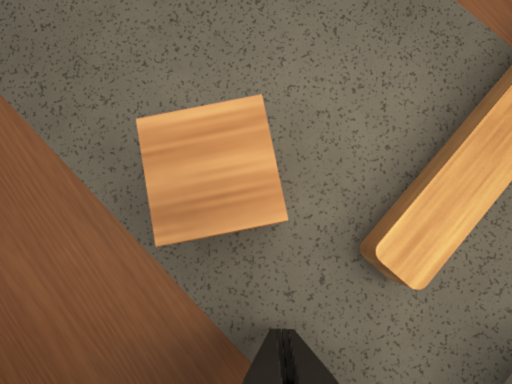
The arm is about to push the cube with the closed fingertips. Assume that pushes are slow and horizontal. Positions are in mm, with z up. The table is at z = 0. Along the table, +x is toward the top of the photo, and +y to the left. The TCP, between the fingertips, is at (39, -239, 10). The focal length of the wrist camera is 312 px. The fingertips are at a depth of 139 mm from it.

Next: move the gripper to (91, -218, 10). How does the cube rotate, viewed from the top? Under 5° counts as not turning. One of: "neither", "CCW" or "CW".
neither

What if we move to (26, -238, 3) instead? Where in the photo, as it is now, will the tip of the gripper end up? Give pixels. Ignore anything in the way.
(279, 359)

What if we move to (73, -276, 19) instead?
(367, 258)

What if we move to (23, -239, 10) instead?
(282, 373)

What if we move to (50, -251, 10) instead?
(307, 308)
